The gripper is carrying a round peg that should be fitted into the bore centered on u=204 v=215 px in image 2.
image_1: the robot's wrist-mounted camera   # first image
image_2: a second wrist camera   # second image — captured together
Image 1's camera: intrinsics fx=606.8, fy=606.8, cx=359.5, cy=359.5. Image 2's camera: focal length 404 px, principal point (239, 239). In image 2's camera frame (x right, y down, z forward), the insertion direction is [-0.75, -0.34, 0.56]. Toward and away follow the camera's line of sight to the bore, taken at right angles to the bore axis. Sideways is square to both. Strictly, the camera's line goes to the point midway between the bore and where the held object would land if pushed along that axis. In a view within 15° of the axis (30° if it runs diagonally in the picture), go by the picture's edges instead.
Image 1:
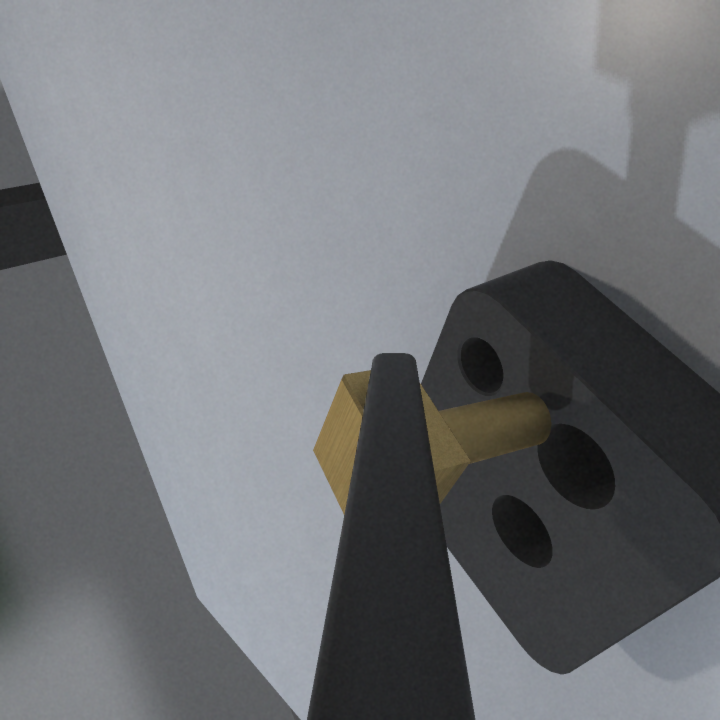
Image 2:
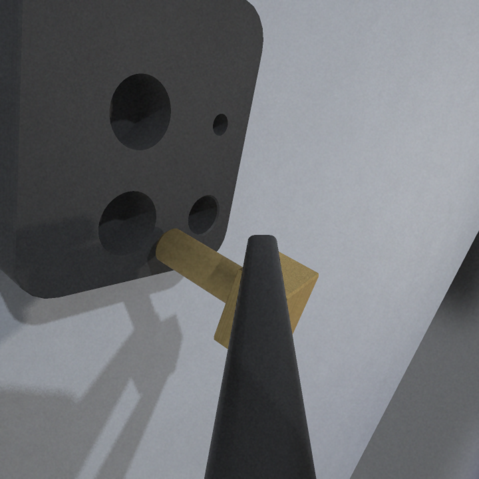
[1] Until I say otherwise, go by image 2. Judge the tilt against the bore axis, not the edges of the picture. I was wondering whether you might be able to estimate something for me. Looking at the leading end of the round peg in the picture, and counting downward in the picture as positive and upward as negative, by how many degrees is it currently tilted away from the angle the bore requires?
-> -4°

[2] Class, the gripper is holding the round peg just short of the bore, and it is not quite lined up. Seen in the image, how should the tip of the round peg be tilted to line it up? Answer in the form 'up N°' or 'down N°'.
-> down 4°

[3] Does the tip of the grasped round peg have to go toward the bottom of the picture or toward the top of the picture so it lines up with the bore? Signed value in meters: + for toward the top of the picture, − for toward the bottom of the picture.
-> +0.013

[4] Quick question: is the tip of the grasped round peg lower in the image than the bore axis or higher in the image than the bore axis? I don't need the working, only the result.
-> lower

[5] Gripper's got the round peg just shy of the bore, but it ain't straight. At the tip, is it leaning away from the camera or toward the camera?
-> Toward

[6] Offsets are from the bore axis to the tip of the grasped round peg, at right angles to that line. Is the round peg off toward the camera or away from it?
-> toward
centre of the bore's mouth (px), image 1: (479, 366)
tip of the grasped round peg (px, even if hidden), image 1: (535, 417)
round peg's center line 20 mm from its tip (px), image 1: (456, 436)
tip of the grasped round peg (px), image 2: (165, 242)
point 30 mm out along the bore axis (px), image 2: (278, 248)
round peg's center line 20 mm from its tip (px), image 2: (219, 276)
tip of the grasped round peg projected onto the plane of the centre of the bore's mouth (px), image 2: (157, 238)
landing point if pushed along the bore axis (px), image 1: (547, 410)
